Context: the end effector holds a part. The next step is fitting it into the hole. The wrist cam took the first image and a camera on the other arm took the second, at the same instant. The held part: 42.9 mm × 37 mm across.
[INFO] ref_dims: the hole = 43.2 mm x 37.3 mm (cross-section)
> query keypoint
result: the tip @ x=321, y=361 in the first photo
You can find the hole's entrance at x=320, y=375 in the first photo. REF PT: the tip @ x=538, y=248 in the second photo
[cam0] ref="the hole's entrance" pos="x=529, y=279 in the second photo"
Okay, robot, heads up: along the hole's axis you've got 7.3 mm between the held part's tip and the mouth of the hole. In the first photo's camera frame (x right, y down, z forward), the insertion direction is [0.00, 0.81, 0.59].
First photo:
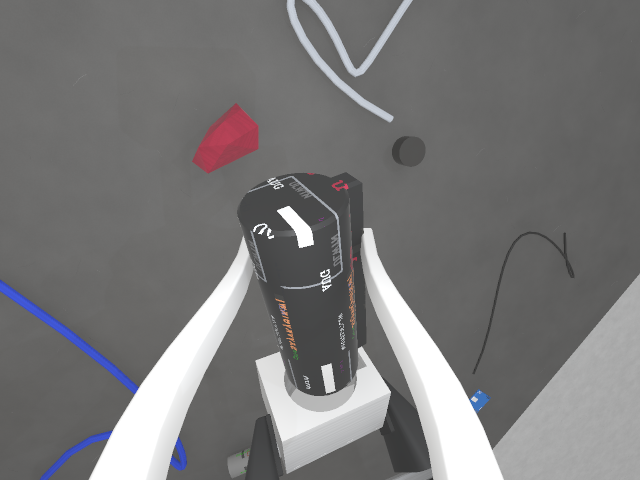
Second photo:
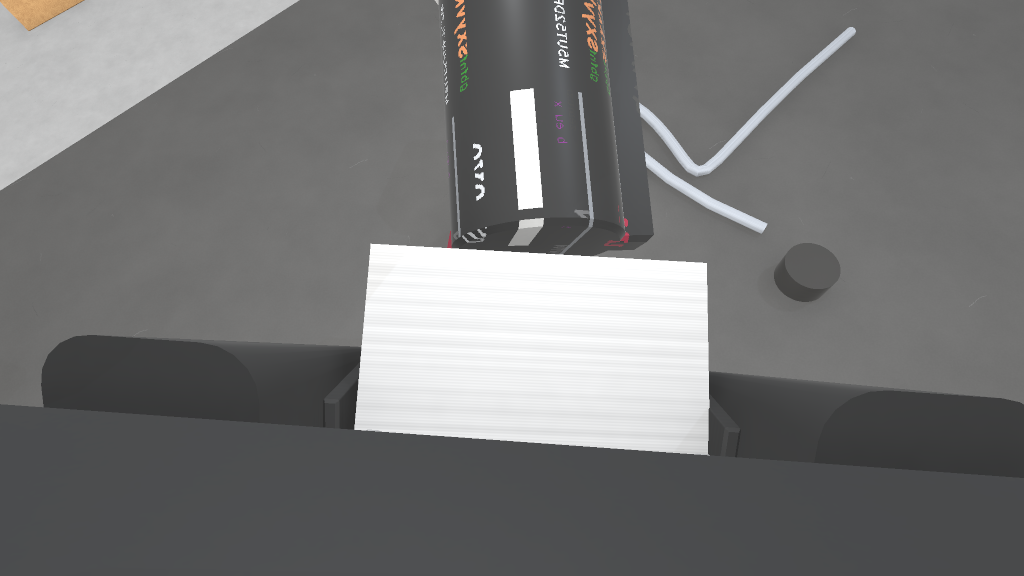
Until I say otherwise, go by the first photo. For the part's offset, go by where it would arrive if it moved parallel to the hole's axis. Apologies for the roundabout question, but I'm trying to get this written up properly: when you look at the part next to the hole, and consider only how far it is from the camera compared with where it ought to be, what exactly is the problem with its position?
It's too far from the camera

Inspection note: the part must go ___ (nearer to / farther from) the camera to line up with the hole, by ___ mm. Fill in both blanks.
Nearer to, 3.4 mm

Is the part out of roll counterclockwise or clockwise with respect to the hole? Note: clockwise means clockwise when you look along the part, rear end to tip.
counterclockwise

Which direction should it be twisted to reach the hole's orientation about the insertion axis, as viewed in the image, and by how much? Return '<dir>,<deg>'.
clockwise,6

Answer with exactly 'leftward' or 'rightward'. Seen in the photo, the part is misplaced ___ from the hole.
rightward

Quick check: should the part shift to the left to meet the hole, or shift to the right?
It should shift to the left.

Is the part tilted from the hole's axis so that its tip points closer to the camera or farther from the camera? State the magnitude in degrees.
3 deg farther

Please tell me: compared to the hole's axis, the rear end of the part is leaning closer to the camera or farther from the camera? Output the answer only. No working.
closer

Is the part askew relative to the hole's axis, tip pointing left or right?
right

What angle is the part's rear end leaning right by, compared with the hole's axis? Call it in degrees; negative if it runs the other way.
-6
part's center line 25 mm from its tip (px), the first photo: x=316, y=331
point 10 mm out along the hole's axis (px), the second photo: x=530, y=232
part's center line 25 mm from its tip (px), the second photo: x=529, y=138
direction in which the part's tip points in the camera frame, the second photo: [0.07, 0.99, -0.15]
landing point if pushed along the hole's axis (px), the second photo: x=537, y=282
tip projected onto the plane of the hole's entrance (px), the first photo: x=321, y=369
